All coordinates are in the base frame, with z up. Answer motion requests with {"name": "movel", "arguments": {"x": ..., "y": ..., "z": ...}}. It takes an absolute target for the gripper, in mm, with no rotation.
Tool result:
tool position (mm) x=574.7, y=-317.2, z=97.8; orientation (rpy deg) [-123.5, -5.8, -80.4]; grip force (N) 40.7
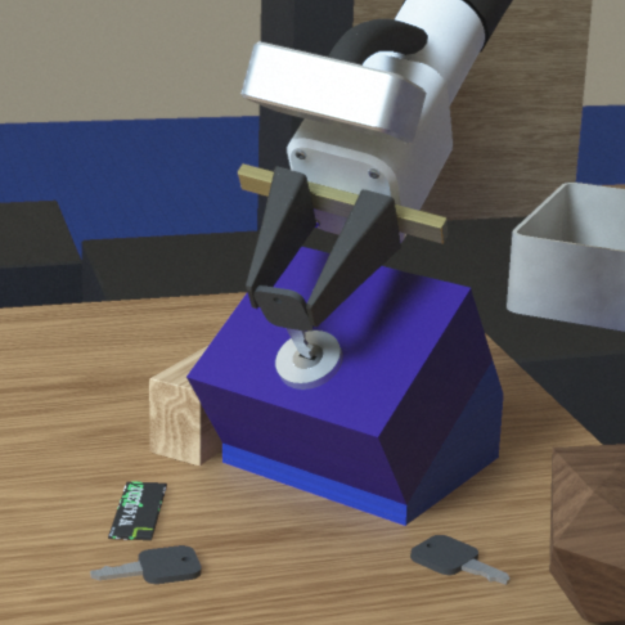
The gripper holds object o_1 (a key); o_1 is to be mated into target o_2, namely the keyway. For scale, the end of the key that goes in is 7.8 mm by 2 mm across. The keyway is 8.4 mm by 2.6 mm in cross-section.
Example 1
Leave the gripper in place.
{"name": "movel", "arguments": {"x": 574.7, "y": -317.2, "z": 97.8}}
